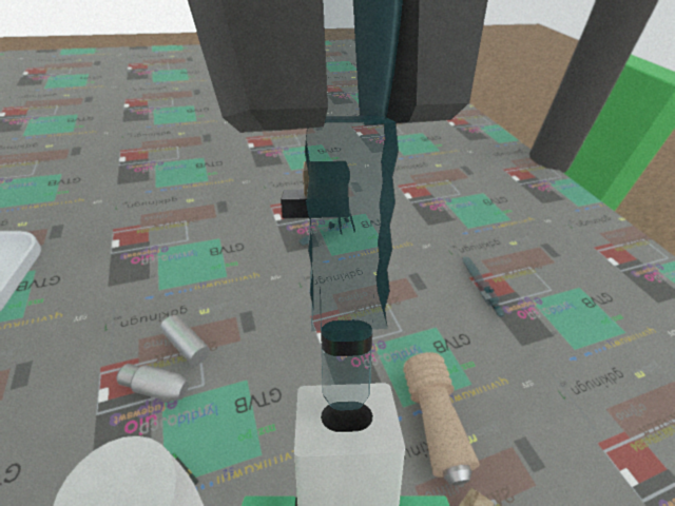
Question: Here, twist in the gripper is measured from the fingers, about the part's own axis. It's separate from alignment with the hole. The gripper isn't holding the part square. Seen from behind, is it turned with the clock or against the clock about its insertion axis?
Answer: It's turned with the clock.
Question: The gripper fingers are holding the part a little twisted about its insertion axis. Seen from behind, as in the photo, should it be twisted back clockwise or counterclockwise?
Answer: Counterclockwise
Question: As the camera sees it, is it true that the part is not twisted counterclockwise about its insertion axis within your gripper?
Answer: Yes
